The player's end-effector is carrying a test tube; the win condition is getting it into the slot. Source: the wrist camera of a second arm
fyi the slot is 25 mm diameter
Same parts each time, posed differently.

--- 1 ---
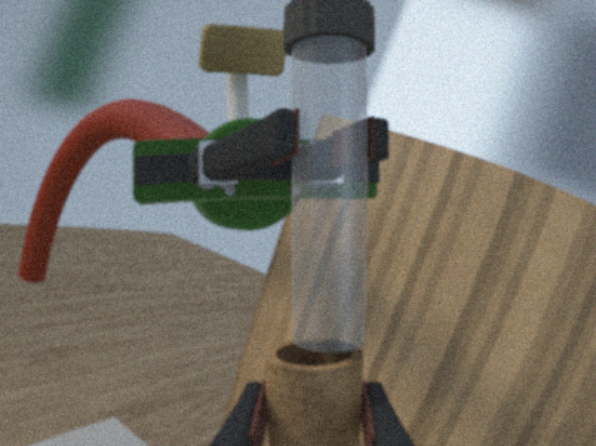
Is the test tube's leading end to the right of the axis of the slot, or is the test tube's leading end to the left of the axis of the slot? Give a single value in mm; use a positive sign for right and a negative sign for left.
5.0

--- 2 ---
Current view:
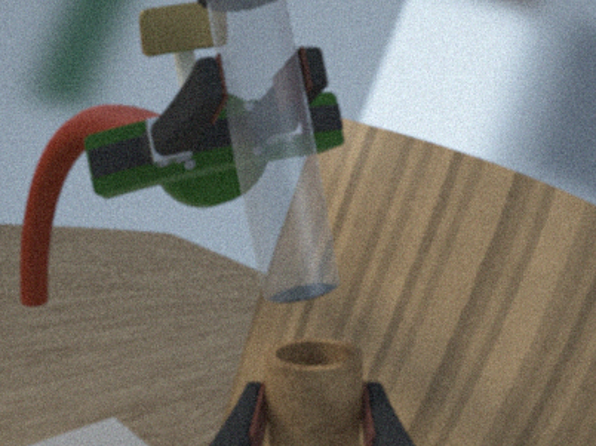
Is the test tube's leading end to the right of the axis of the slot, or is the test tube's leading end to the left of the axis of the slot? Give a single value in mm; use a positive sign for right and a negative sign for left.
-3.3

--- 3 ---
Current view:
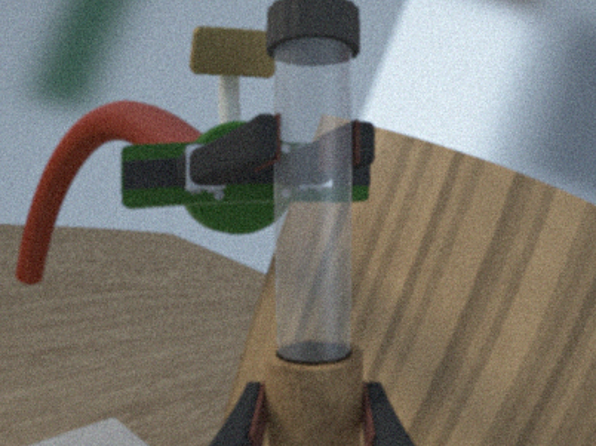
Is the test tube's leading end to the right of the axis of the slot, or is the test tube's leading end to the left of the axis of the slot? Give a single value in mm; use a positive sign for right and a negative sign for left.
0.0

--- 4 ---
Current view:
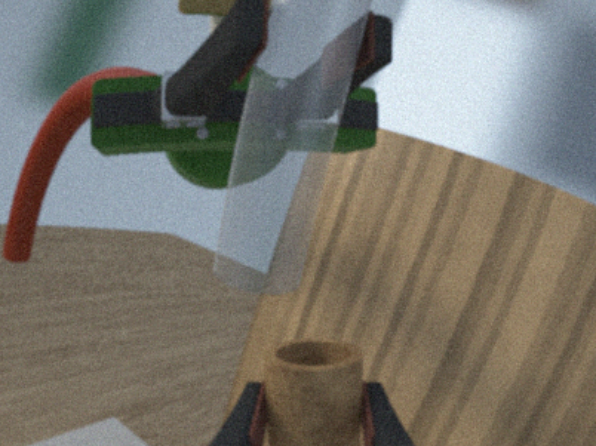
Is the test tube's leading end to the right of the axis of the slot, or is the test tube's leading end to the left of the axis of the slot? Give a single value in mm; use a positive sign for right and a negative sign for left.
-16.6
